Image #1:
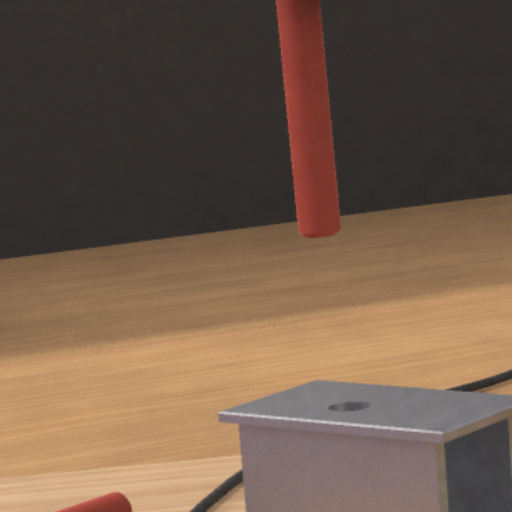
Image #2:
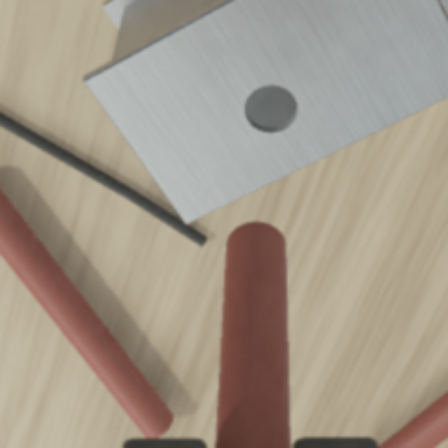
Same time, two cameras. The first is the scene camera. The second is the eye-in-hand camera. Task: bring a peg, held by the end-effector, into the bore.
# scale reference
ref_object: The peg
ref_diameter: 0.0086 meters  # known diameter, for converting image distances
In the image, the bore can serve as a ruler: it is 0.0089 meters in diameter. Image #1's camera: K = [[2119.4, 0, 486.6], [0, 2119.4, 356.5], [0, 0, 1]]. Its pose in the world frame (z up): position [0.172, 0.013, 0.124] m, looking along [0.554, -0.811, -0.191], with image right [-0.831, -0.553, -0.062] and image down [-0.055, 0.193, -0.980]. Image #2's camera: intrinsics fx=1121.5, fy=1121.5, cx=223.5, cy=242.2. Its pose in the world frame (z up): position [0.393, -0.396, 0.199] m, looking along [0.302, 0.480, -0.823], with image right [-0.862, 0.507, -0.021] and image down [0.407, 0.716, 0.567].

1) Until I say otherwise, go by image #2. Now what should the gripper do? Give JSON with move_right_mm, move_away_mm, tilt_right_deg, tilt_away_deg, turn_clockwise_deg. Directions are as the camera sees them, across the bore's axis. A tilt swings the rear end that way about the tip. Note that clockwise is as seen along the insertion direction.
{"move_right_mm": 2.6, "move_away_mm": -2.5, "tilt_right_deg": 1, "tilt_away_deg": -1, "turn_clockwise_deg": 0}
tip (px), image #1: [320, 235]
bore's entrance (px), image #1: [349, 406]
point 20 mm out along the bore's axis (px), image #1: [342, 309]
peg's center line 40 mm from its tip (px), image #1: [301, 34]
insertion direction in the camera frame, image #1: [0.06, 0.98, 0.19]
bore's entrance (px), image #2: [271, 109]
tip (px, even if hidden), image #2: [256, 242]
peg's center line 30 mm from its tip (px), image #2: [253, 388]
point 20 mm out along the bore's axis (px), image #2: [272, 171]
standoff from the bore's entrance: 35.2 mm
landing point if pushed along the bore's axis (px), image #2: [255, 122]
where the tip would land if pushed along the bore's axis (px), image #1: [333, 406]
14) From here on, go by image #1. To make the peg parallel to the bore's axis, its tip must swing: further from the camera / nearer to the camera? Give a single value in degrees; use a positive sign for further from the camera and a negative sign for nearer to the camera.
+0.3
